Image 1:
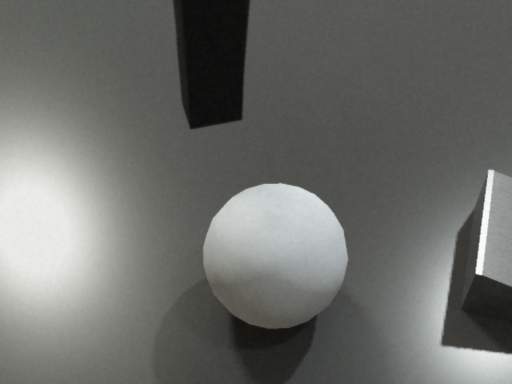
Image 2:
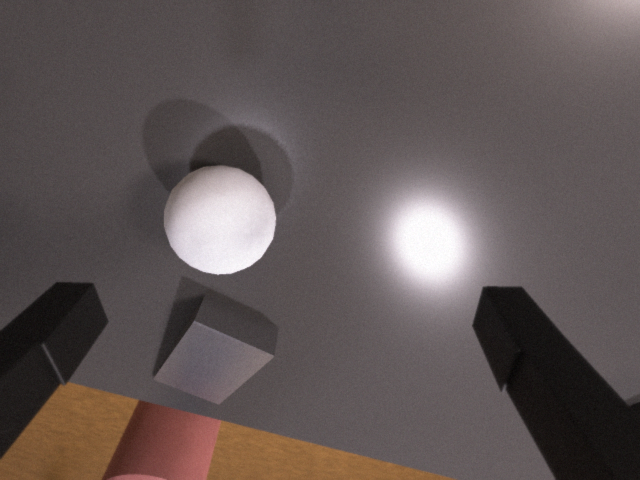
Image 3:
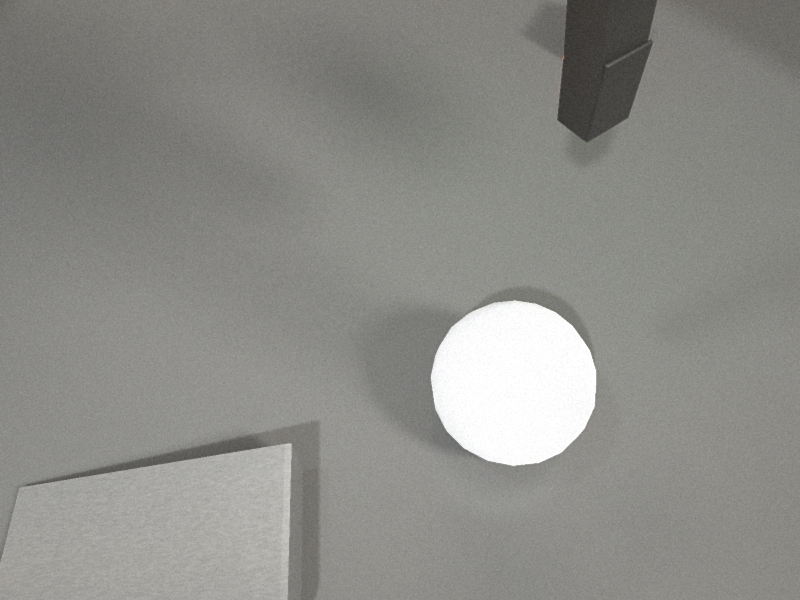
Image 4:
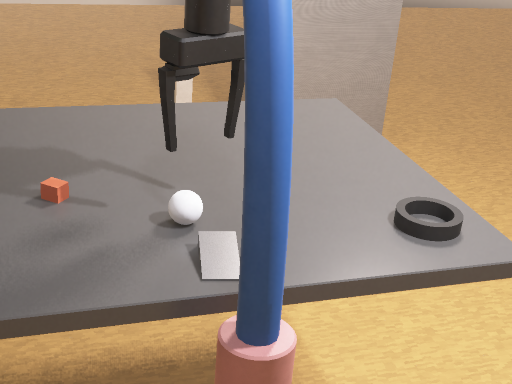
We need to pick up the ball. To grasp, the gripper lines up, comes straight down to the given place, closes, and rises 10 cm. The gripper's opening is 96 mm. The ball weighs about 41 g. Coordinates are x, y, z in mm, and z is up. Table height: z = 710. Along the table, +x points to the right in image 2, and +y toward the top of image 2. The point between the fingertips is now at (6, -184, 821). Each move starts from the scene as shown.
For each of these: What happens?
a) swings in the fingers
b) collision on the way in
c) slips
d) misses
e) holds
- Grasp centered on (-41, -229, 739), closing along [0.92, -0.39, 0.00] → c
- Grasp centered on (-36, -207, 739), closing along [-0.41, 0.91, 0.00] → e
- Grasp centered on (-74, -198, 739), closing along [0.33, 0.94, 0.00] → d
